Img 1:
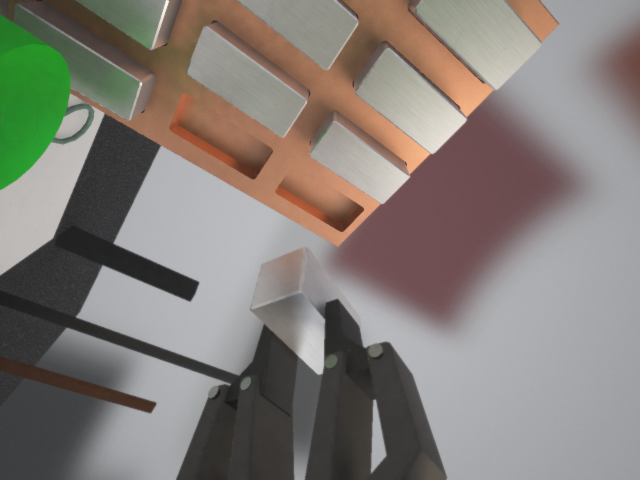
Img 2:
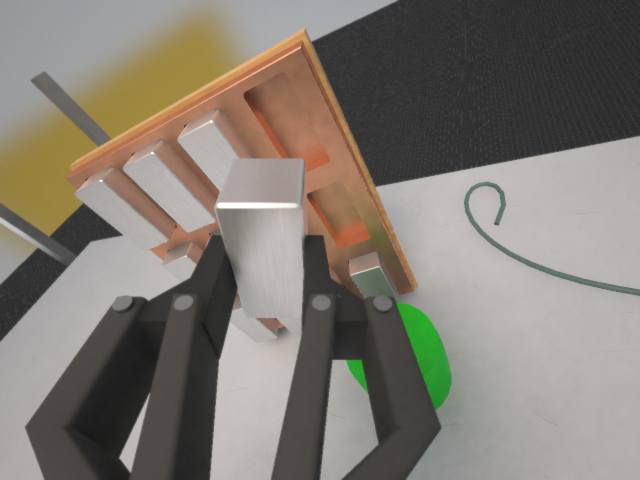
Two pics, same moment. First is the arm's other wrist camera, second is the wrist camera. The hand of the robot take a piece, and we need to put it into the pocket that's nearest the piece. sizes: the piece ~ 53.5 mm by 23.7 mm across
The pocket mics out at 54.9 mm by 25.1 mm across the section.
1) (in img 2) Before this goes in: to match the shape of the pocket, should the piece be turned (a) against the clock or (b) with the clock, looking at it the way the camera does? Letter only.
a
